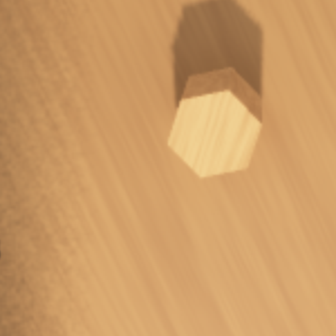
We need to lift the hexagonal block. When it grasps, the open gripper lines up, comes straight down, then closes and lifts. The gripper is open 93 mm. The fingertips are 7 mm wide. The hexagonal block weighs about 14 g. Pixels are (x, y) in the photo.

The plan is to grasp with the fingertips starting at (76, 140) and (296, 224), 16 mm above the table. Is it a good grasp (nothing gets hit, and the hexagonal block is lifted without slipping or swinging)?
No.
